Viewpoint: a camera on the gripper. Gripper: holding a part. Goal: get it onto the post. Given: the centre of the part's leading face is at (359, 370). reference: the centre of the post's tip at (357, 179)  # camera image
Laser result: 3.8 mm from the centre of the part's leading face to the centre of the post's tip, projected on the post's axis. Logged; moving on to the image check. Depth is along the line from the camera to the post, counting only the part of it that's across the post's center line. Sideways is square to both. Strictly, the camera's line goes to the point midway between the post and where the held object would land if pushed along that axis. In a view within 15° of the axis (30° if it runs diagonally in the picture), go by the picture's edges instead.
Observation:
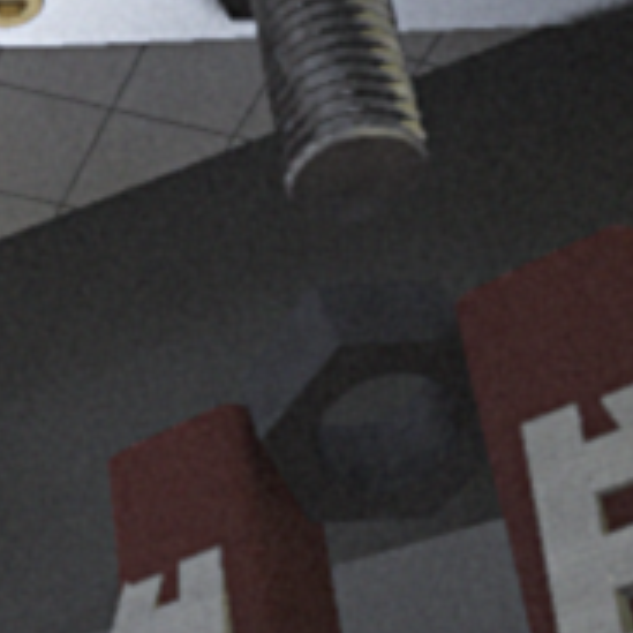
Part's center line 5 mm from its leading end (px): (380, 416)
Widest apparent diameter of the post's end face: 145 px
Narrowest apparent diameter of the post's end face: 88 px
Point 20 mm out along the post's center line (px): (421, 482)
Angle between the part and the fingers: 21°
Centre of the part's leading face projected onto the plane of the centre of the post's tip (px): (349, 320)
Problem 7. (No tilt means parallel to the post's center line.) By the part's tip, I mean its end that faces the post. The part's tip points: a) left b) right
a
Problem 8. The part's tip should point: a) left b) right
b
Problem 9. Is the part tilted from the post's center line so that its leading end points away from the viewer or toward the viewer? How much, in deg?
Away, 20°
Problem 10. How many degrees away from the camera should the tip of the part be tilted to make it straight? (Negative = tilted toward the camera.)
-20°
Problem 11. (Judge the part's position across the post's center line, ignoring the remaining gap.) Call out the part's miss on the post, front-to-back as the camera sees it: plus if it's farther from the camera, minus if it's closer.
+13.2 mm
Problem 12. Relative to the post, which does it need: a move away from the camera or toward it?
toward
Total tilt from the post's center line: 21°
